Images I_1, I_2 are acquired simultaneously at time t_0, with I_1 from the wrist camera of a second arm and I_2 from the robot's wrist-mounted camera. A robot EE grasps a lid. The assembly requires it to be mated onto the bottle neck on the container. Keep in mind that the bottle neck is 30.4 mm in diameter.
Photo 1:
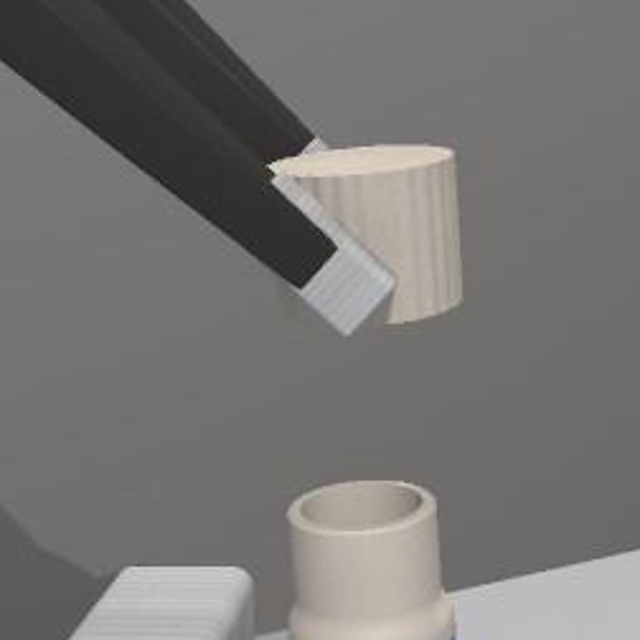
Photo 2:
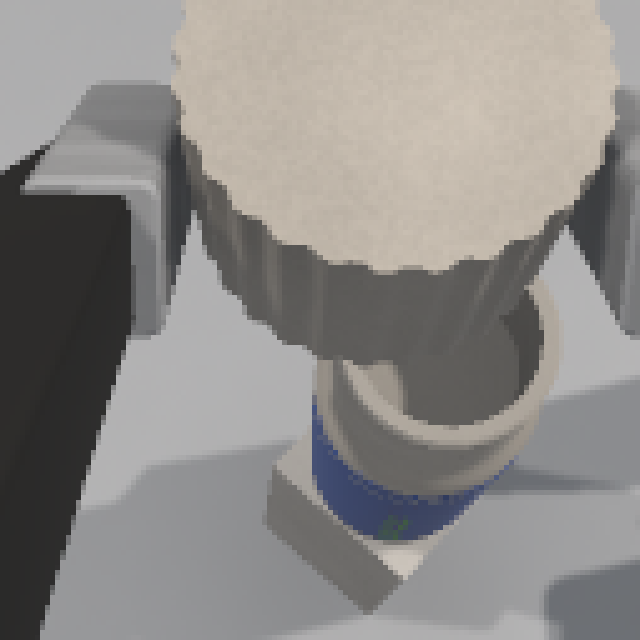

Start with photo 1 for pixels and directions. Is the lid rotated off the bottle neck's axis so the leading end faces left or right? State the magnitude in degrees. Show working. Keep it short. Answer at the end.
Leading end at [371, 303]
20 mm back along its center line: [362, 202]
If it were straight, that would be at [363, 202]
The difference has a component of 0.5 px left
At about 5.15 px/mm, that's 0.5 / 5.15 = 0.1 mm
Its rear end leans asin(0.1 / 20) = 0° that way
=> 0°
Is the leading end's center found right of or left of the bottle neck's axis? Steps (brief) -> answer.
Leading end at [371, 303], bottle neck at [361, 504]
Gap along the axis ≈ 38.4 mm
Pushed straight on, it lands at [385, 483]
Its miss has a component of 25.5 px right
Scale that way ≈ 4.84 px/mm
Offset = 25.5 / 4.84 = 5.3 mm
=> Right
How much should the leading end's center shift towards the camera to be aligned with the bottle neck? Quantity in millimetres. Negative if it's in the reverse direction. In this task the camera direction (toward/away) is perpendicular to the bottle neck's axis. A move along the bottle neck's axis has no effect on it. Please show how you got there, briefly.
Photo 1: leading end at [371, 303], bottle neck at [361, 504]
Photo 2: leading end at [375, 194], bottle neck at [450, 334]
Let g be the gap along the axis, d the offset away from photo 1's camera, and s the offset to the right in photo 1
s ≈ 5.3 mm
In photo 1 it looks 39.9 mm out along the axis: 0.94 g + 0.35 d = 39.9
In photo 2 it looks -12.5 mm across the axis (right is positive): -0.86 d - 0.5 s = -12.5
Solving: g = 38.2 mm, d = 11.5 mm
=> 11.5
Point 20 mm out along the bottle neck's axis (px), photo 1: [353, 410]
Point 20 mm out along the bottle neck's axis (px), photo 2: [470, 286]
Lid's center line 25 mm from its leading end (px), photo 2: [395, 77]
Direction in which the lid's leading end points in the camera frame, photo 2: [0.02, 0.47, 0.88]
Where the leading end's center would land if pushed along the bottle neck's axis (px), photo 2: [359, 307]
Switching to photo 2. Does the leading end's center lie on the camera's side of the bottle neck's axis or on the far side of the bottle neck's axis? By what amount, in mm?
Far side, 0.5 mm
